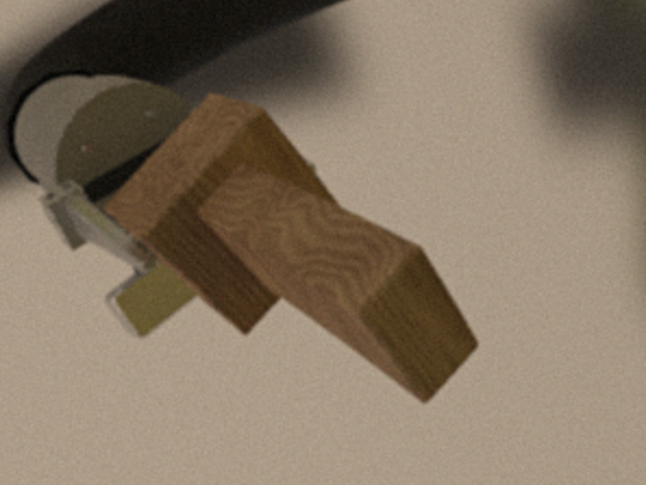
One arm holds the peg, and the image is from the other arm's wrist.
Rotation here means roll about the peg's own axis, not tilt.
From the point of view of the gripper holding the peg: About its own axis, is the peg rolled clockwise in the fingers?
Yes
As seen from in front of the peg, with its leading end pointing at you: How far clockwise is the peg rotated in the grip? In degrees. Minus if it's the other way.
-19
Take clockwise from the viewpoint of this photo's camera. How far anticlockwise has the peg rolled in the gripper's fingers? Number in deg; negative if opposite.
19
